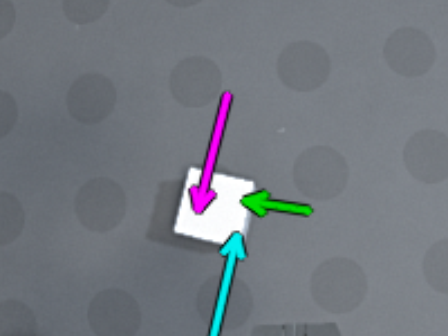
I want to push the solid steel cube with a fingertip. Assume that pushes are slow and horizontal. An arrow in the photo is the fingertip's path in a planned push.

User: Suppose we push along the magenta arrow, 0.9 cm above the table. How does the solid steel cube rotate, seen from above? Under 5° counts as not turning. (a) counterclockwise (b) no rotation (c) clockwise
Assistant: a
